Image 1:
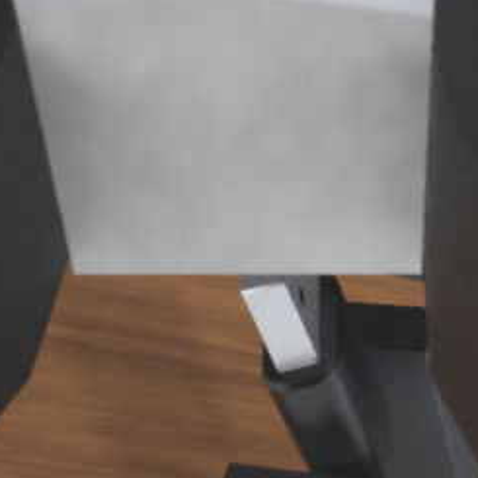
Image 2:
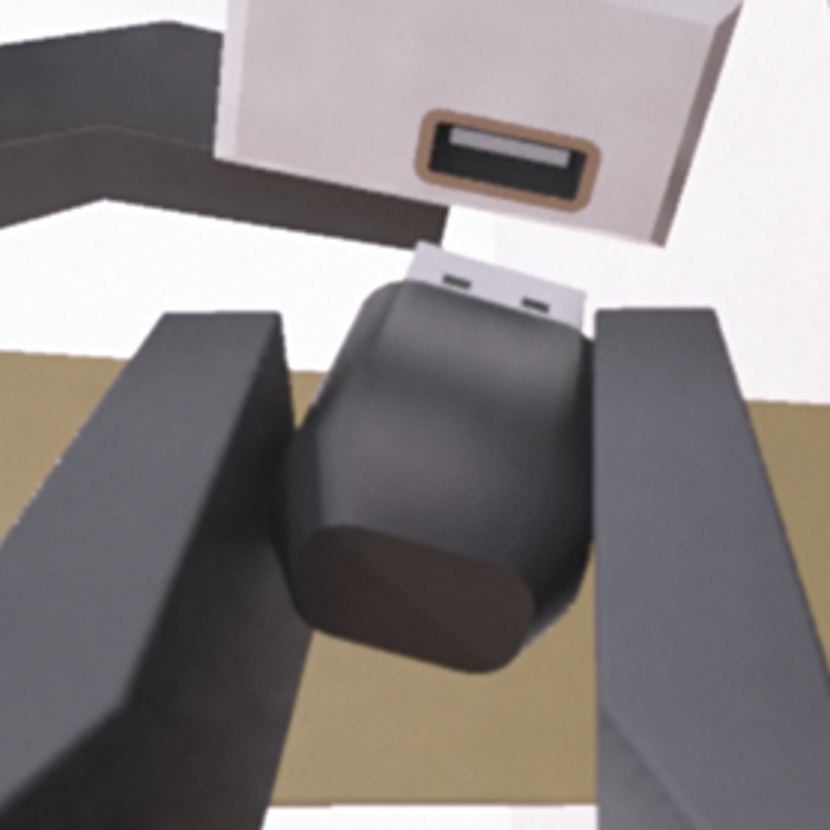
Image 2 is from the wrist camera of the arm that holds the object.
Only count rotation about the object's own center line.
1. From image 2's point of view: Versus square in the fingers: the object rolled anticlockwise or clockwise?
Clockwise
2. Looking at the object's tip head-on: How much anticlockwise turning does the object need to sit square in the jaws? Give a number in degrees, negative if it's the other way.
-17
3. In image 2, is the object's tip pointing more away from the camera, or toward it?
Away
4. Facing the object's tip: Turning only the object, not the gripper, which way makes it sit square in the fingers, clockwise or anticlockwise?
Clockwise
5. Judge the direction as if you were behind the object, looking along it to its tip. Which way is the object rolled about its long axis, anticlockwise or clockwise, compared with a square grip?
Clockwise
